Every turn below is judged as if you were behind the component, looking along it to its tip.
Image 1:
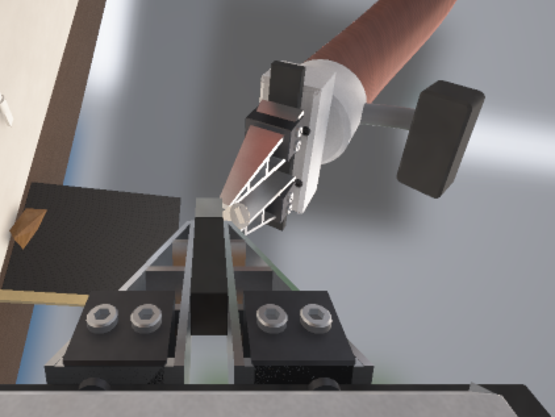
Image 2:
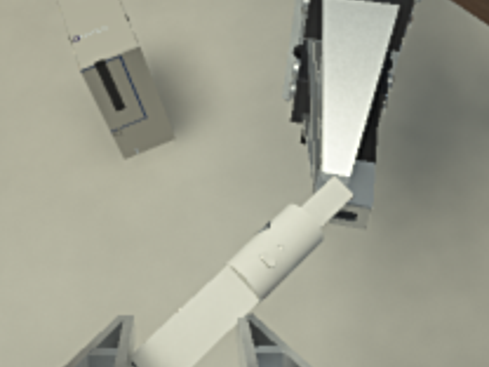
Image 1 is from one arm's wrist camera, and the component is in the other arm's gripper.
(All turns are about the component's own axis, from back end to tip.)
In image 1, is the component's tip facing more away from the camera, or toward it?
Toward
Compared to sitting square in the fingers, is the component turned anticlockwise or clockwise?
Clockwise
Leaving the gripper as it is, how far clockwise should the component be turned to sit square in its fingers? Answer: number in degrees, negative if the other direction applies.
-16.7
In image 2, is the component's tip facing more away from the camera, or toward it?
Away
